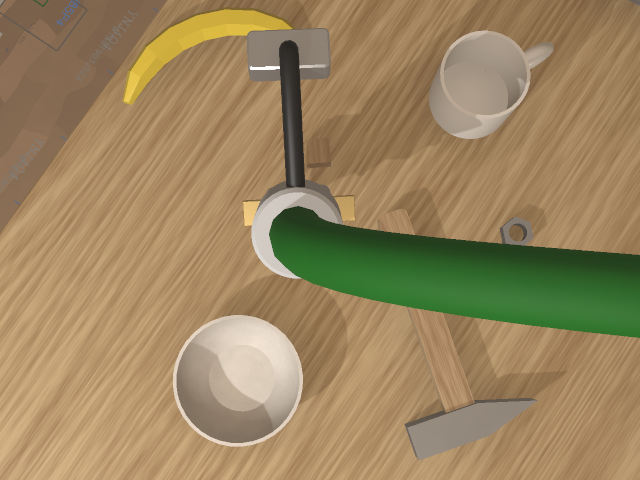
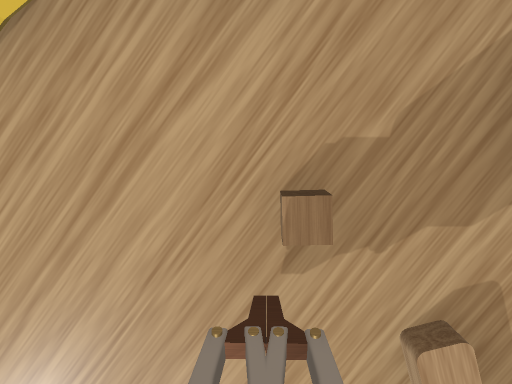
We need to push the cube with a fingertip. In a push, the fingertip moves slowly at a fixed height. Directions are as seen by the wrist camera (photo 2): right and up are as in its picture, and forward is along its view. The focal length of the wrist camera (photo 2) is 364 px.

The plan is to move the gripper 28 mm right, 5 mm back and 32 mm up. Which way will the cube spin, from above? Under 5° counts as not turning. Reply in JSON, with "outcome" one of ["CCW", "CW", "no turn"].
{"outcome": "CCW"}
